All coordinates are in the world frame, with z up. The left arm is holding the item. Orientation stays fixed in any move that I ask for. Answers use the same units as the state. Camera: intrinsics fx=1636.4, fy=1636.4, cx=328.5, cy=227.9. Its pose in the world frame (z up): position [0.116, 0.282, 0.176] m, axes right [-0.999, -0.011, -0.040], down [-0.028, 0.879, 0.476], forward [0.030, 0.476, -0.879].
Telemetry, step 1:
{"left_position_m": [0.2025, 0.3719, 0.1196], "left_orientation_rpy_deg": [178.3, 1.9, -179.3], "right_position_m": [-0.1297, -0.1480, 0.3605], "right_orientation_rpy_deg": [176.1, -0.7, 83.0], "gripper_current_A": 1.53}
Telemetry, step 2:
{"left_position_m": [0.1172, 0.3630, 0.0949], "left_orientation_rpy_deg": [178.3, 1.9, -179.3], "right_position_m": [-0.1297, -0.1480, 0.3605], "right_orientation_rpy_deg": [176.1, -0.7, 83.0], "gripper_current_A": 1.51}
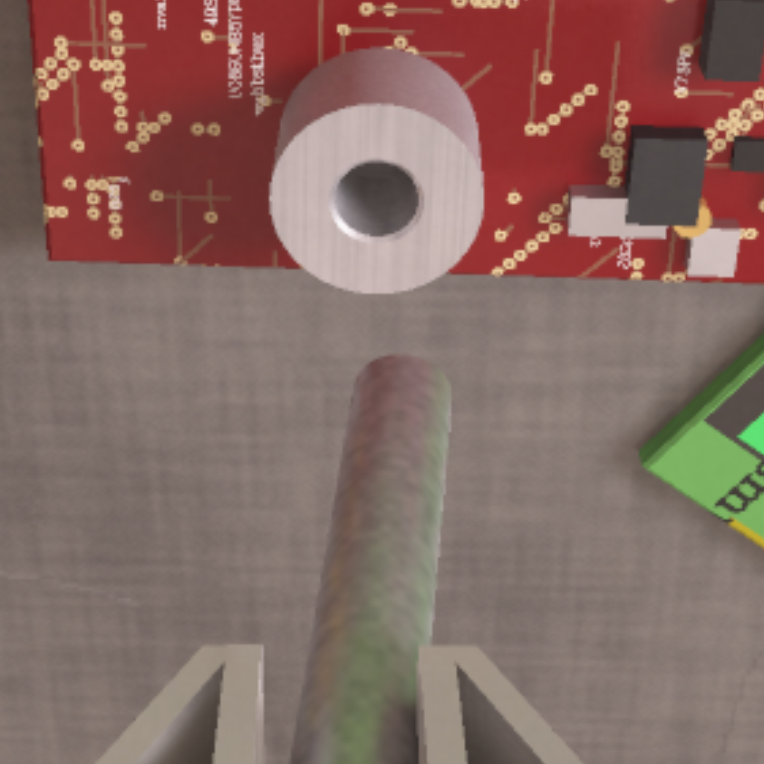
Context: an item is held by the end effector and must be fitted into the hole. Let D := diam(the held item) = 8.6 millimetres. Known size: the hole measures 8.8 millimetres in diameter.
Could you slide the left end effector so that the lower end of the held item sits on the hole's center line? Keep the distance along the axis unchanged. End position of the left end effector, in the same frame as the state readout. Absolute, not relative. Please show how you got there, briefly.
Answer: Now at [0.1172, 0.3630, 0.0949]
Move by [0.0027, -0.0006, 0.0000]
x: 0.1172 + 0.0027 = 0.1199
y: 0.3630 - 0.0006 = 0.3624
z: 0.0949 + 0.0000 = 0.0949
Answer: [0.1199, 0.3624, 0.0949]
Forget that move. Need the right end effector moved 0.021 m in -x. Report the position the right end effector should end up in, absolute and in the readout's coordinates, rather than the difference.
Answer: [-0.1507, -0.1480, 0.3605]
